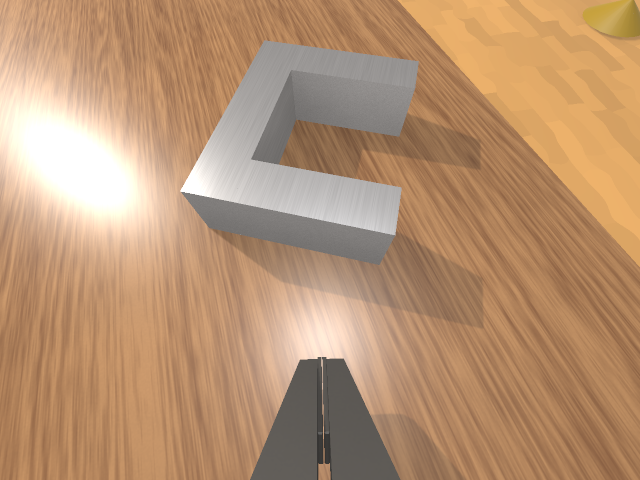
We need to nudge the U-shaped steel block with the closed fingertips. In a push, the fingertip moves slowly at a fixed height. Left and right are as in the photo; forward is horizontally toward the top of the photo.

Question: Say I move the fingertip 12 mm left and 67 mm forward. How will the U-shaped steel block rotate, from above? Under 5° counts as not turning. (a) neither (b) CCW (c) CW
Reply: a

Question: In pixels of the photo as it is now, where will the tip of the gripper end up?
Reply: (293, 192)

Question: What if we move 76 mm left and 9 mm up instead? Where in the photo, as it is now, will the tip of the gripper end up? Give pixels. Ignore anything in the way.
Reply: (55, 369)

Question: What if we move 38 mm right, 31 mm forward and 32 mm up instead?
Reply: (471, 233)

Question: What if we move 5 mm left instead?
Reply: (307, 369)
